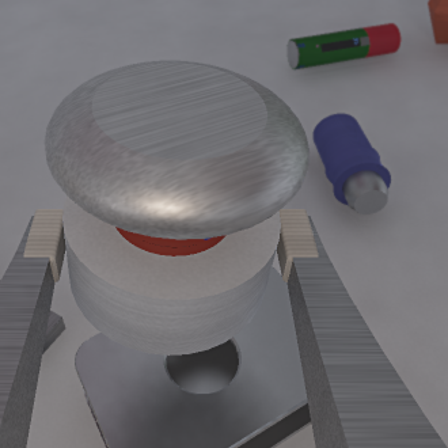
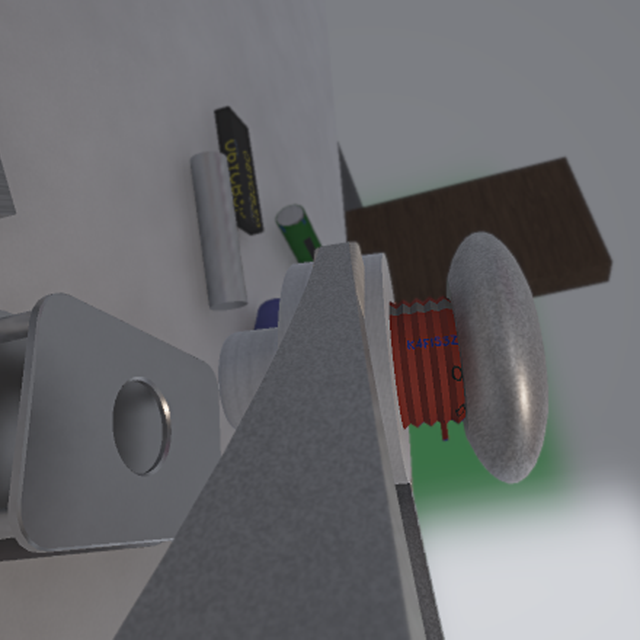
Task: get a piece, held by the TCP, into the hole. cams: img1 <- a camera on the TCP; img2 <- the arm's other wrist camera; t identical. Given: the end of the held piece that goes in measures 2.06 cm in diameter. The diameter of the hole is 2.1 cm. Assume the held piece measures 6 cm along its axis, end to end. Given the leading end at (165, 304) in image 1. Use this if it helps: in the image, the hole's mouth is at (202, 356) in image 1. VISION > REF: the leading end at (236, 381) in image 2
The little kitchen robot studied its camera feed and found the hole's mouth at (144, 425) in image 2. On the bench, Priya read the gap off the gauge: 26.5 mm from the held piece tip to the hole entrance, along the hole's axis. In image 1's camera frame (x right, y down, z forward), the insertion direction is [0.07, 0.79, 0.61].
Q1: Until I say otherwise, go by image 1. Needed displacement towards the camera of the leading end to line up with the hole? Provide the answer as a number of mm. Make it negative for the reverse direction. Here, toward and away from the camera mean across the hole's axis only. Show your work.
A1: Image 1: leading end at (165, 304), hole at (202, 356)
Image 2: leading end at (236, 381), hole at (144, 425)
Let g be the gap along the axis, d the offset away from image 1's camera, and s the offset to the right in image 1
s ≈ -8.6 mm
In image 1 it looks 12.7 mm out along the axis: 0.51 g + 0.86 d + 0.05 s = 12.7
In image 2 it looks 18.5 mm out along the axis: 0.84 g + 0.35 d + 0.42 s = 18.5
Solving: g = 26.5 mm, d = -0.5 mm
Answer: -0.5
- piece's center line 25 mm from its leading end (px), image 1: (170, 237)
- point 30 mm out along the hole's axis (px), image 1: (198, 291)
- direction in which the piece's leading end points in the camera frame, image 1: [-0.05, 0.78, 0.62]
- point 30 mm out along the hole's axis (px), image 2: (267, 400)
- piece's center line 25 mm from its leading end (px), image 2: (353, 369)
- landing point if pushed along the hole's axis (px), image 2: (122, 405)
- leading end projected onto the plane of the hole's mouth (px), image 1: (172, 361)
